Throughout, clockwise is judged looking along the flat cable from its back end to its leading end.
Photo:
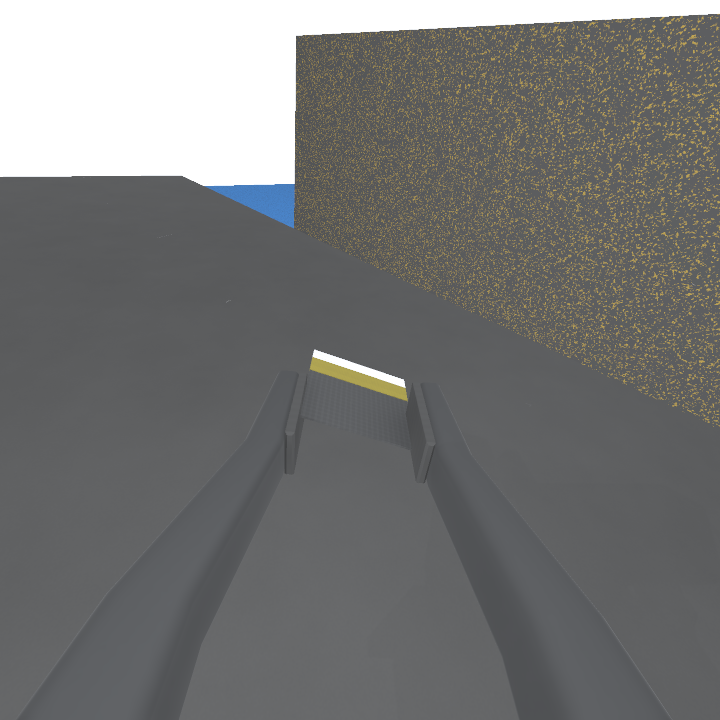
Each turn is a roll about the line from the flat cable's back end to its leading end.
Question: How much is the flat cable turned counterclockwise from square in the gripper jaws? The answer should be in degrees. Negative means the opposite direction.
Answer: -15.4
